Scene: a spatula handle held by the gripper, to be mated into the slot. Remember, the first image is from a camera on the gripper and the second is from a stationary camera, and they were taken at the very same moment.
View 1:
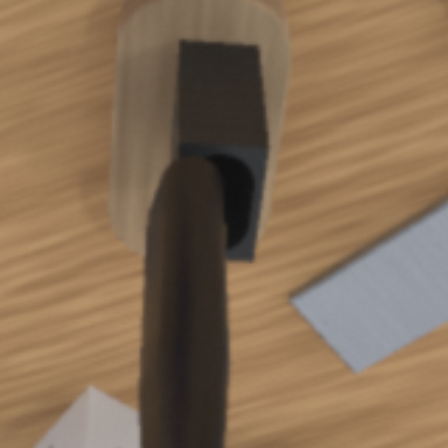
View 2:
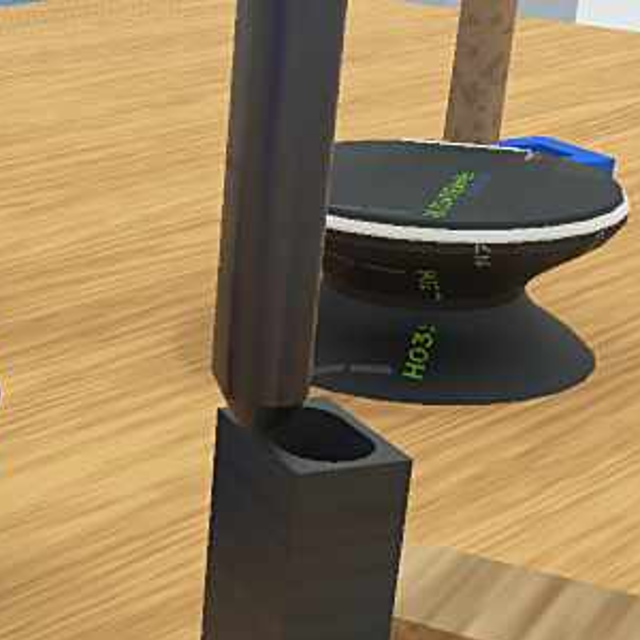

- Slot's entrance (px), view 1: x=217, y=204
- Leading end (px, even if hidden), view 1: x=184, y=190
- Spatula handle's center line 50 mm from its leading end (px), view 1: x=183, y=389
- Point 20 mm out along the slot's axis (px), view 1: x=219, y=274
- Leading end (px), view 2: x=256, y=413
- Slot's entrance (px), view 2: x=311, y=432
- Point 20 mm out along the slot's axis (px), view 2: x=328, y=263
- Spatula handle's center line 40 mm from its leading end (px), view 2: x=286, y=55
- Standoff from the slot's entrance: 1.8 mm
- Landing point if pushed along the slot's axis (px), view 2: x=255, y=428
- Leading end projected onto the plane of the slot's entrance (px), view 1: x=184, y=184
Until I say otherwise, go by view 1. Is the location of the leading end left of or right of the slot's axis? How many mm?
Left, 5.3 mm
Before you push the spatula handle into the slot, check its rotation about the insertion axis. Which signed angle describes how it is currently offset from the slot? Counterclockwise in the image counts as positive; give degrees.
-13°
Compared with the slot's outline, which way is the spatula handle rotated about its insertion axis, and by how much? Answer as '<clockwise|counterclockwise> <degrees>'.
clockwise 13
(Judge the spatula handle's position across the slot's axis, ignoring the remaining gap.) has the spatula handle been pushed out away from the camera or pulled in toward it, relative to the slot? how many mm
pulled in toward the camera, 3.9 mm
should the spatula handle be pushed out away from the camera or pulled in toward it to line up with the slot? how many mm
pushed out away from the camera, 3.9 mm
